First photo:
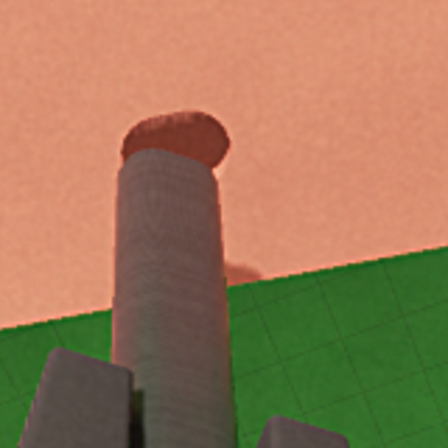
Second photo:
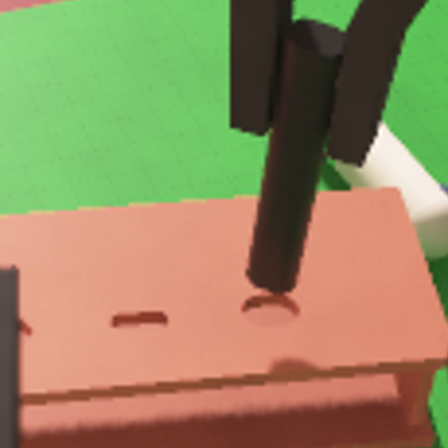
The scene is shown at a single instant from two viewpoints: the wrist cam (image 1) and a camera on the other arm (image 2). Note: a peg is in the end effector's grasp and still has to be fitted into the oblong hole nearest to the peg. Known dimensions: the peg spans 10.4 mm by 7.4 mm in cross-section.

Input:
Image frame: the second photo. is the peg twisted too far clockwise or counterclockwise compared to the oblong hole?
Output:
clockwise

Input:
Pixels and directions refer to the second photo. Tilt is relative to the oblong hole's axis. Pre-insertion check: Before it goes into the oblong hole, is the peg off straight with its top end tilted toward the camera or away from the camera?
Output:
Its top end is tilted 6.3° toward the camera.

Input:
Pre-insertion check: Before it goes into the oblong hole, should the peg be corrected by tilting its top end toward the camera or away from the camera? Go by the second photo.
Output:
Its top end should be tilted 6.3° away from the camera.

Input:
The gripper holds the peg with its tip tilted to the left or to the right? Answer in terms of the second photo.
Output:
The tip is tilted to the left.
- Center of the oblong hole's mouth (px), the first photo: [176, 152]
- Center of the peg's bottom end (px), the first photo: [167, 187]
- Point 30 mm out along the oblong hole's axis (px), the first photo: [175, 268]
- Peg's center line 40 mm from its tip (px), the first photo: [173, 419]
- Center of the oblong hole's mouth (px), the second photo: [270, 310]
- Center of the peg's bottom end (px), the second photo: [271, 277]
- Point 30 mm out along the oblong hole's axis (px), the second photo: [286, 203]
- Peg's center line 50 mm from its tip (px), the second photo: [304, 104]
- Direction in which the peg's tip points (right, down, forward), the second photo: [-0.01, 0.52, 0.86]
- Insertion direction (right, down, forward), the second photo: [0.00, 0.61, 0.79]
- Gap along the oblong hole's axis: 10 mm
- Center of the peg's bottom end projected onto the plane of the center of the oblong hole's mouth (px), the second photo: [266, 310]
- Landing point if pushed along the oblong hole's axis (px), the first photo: [168, 153]
